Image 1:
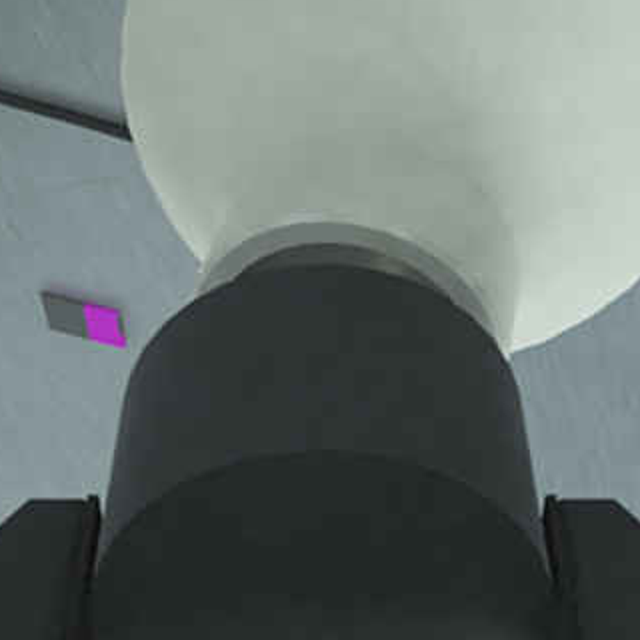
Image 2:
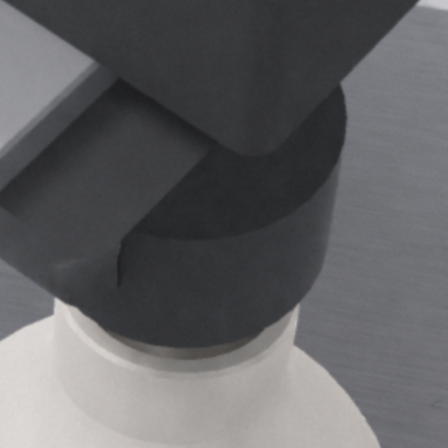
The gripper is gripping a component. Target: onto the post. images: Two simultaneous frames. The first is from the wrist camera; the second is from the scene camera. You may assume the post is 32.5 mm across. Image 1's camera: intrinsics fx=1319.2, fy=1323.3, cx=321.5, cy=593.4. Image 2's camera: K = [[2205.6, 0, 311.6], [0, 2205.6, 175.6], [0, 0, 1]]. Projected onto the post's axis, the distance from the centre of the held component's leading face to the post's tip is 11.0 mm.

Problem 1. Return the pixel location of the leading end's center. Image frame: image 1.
(322, 435)
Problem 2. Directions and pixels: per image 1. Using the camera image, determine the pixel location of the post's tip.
(343, 355)
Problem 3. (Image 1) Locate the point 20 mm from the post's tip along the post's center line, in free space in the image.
(302, 500)
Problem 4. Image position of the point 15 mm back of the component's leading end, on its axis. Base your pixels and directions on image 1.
(322, 546)
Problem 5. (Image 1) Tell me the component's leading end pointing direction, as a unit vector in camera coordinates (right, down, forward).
[0.00, -0.72, 0.69]
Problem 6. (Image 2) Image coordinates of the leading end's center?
(183, 223)
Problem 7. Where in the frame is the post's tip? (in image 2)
(179, 285)
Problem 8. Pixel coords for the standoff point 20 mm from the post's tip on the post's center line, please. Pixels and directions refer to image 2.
(193, 175)
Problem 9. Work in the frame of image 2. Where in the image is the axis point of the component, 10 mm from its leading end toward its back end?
(186, 179)
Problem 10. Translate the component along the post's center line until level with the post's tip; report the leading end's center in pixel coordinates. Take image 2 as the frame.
(176, 283)
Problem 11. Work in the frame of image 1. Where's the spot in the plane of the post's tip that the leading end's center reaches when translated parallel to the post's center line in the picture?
(343, 359)
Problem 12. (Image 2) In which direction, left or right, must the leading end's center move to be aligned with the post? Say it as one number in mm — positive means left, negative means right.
-0.5
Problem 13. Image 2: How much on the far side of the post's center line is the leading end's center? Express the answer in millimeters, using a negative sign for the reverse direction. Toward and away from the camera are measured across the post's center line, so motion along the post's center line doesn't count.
0.3
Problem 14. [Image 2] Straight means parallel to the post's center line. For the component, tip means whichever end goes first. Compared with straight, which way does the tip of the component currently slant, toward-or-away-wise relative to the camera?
Away from the camera
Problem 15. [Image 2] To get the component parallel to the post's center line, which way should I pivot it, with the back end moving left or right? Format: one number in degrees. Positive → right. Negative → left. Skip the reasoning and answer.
2
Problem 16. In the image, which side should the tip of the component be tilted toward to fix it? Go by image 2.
Left
